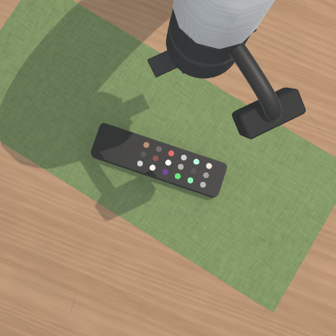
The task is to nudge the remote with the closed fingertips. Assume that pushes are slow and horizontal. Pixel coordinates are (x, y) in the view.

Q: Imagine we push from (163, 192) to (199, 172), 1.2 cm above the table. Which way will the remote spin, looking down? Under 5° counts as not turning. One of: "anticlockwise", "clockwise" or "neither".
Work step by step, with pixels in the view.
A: In the view, it goes mostly right.
The center of mass is at (158, 160).
The push's line passes below the center of mass.
Pushing right, below the center of mass, turns it counterclockwise.
Answer: anticlockwise
